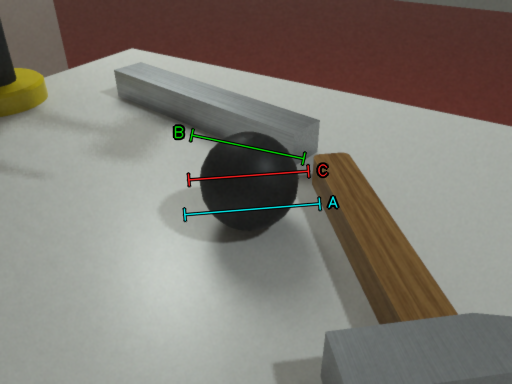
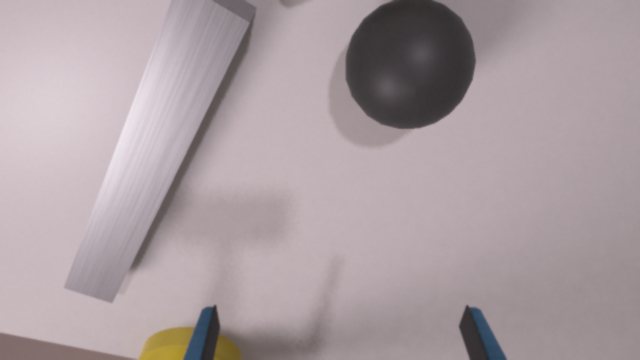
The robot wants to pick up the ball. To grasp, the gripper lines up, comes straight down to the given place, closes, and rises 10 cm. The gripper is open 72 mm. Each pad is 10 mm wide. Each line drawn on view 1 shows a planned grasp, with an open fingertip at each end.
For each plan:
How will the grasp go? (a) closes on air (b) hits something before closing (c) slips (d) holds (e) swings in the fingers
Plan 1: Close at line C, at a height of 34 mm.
d
